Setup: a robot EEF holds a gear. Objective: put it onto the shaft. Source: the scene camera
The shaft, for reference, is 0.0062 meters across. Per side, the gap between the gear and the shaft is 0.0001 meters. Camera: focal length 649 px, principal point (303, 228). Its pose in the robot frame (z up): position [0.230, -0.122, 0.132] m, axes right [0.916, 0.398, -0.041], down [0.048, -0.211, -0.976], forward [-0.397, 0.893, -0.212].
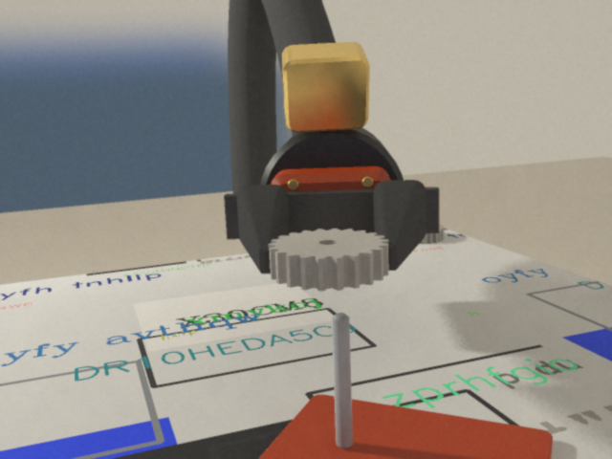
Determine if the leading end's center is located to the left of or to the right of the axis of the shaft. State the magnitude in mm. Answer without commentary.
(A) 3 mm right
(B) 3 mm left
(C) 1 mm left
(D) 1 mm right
B
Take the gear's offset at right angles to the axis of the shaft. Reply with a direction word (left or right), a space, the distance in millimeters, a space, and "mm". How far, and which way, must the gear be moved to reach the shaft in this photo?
right 3 mm
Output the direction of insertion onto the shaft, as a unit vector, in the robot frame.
[0.00, 0.00, -1.00]
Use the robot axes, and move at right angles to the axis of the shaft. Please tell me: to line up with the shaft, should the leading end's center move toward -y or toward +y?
+y
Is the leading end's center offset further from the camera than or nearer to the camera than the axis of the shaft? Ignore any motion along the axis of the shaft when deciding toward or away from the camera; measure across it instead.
nearer
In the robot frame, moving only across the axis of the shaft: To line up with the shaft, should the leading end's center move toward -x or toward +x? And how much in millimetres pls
+x, 2 mm
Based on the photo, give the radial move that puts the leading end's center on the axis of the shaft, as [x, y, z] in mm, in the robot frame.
[2.2, 3.5, 0.0]
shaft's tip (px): (340, 314)
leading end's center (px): (329, 272)
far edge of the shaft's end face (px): (340, 312)
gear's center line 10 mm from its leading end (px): (328, 243)
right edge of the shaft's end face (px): (345, 314)
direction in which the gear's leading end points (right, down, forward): [0.04, 0.97, 0.22]
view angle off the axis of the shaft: 70°
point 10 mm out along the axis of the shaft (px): (339, 287)
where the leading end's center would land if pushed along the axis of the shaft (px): (330, 317)
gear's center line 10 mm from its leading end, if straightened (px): (328, 243)
